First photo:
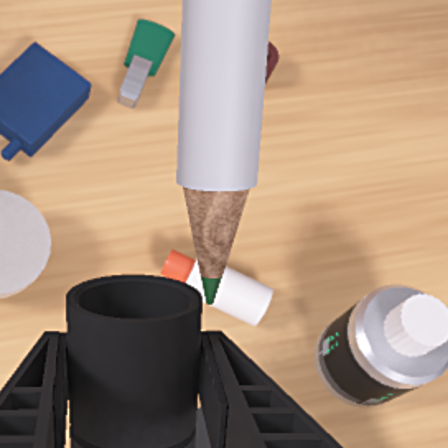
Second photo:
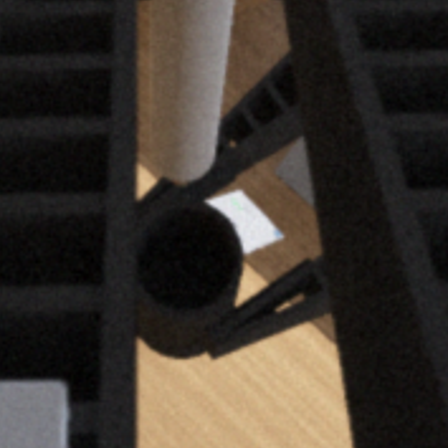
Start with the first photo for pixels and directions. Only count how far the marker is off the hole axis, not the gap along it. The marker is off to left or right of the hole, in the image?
Right
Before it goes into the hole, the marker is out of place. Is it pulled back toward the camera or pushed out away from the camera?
Pulled back
